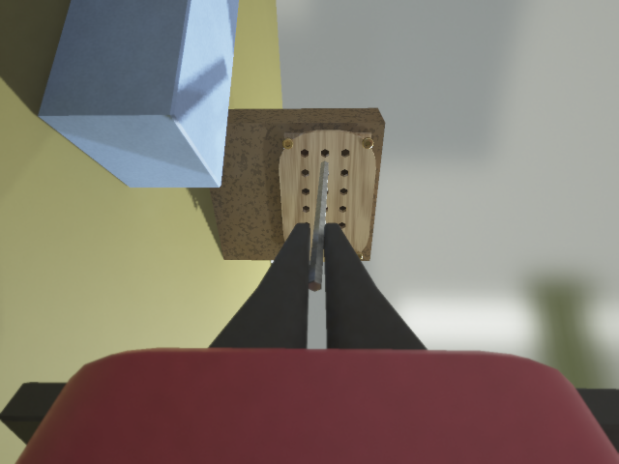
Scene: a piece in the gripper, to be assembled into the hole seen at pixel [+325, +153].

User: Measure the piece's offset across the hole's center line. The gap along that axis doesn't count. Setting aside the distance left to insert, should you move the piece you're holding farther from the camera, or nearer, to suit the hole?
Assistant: Farther
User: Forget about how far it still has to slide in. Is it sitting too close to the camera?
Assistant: Yes
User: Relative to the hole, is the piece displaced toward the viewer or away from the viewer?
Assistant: Toward the viewer
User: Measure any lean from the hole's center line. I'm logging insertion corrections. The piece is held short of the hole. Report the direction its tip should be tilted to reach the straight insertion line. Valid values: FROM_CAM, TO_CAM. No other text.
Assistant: TO_CAM
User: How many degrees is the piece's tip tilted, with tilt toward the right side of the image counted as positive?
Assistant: 2°
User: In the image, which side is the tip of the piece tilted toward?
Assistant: Right
